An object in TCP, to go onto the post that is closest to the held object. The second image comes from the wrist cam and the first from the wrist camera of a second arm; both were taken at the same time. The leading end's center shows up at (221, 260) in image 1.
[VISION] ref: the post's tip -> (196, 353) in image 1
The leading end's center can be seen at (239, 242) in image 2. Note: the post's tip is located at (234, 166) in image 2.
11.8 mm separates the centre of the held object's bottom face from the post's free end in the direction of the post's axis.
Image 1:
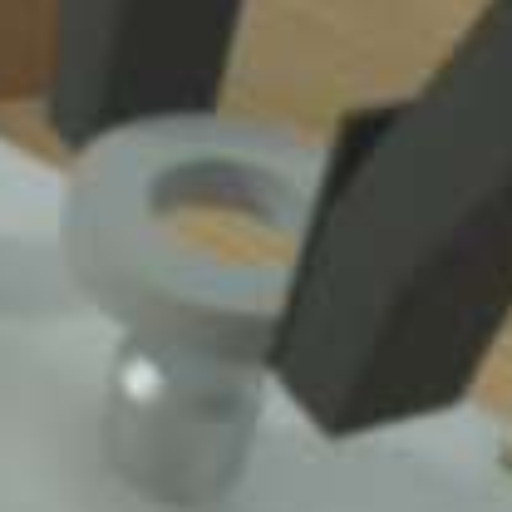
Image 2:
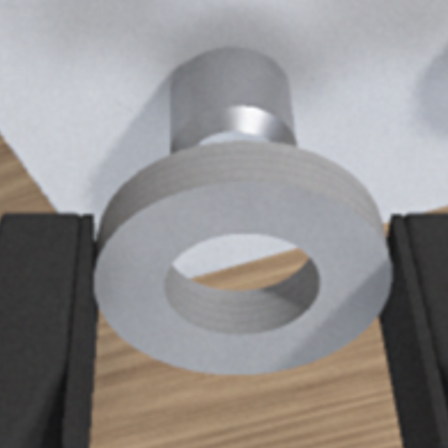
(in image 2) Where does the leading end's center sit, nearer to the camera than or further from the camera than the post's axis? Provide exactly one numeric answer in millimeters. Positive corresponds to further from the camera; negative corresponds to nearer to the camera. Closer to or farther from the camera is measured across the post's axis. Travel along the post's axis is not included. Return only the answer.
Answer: 0.0

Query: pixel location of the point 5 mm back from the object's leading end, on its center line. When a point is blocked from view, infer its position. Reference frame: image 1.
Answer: (232, 218)

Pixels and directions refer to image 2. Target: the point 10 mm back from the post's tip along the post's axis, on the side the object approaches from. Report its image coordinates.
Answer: (238, 230)

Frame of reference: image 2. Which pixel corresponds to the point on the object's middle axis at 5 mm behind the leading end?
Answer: (241, 278)

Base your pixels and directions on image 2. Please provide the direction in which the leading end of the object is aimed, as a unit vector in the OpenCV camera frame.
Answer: [0.00, -0.61, 0.79]

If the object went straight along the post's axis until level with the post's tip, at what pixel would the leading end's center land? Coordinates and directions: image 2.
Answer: (234, 166)

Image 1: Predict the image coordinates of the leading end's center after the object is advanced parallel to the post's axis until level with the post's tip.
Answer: (196, 353)
